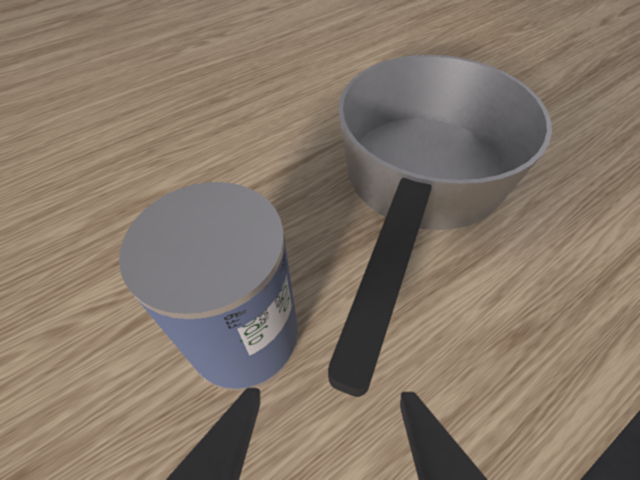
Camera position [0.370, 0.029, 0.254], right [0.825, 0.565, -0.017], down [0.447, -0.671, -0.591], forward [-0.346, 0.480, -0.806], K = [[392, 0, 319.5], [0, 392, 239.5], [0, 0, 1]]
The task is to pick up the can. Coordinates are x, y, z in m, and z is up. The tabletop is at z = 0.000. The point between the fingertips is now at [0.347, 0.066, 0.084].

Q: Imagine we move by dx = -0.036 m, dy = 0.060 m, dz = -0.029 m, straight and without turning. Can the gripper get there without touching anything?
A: No

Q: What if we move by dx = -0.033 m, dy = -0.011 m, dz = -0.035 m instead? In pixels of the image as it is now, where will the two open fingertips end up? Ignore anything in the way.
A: [205, 395] and [319, 398]

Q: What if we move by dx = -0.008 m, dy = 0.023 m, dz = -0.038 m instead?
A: [286, 368] and [396, 371]

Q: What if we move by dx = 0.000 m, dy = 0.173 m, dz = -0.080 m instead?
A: [413, 235] and [487, 236]

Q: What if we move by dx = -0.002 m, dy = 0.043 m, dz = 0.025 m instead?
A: [313, 290] and [453, 293]

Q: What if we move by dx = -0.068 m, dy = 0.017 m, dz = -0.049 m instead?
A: [201, 328] and [297, 330]

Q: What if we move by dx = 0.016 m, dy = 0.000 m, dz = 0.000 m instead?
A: [291, 420] and [436, 424]

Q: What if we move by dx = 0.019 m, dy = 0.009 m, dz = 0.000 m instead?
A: [309, 404] and [451, 407]
